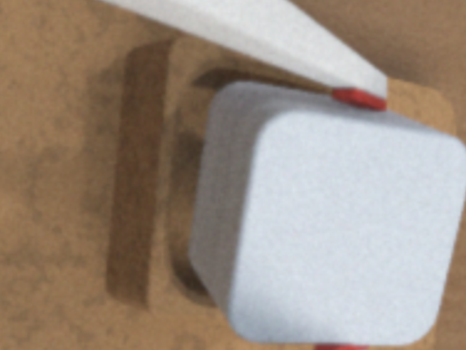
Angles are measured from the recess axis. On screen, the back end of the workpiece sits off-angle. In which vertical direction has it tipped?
Down
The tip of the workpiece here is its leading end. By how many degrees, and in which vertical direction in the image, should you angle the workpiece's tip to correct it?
13.6° down
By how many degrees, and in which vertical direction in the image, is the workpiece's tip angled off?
13.6° up
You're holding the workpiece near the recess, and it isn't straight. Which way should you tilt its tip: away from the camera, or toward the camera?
toward
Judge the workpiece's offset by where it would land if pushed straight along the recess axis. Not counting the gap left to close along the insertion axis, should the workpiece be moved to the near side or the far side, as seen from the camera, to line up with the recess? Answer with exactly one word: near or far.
far
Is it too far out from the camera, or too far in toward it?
Too far in toward the camera, 3.0 mm.
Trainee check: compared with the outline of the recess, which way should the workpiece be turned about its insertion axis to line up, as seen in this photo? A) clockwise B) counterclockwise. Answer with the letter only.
A
